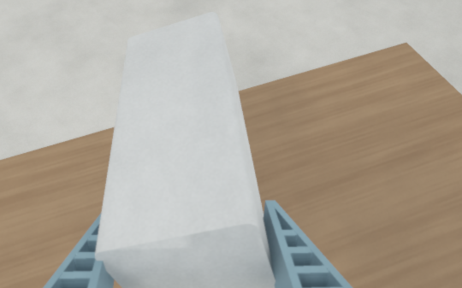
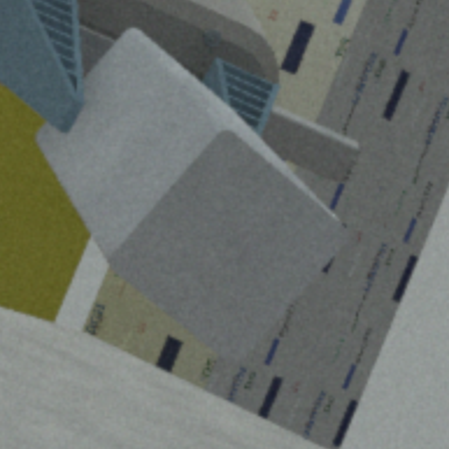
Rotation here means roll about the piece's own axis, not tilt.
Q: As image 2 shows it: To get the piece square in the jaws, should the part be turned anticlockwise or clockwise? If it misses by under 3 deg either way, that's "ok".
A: anticlockwise
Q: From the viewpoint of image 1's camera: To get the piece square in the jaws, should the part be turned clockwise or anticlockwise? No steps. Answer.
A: clockwise
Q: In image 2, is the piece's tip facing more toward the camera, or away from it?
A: toward
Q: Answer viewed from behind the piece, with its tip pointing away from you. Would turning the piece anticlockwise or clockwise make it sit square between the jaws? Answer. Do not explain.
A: clockwise
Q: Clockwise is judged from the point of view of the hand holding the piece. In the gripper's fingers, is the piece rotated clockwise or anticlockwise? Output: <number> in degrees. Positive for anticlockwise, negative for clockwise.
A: 16
